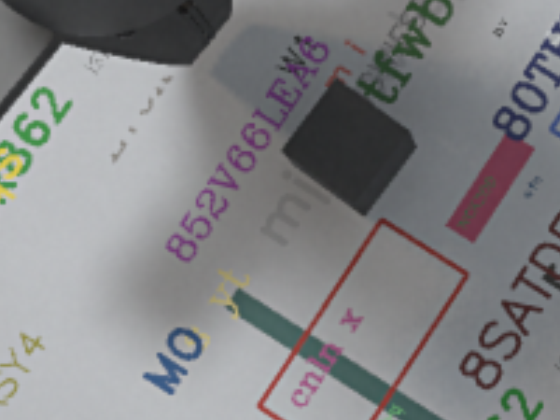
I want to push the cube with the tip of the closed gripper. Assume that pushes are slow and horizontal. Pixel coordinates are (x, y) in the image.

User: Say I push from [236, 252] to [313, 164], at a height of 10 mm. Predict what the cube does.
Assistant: It slides, and turns clockwise by about 10° (seen from above).
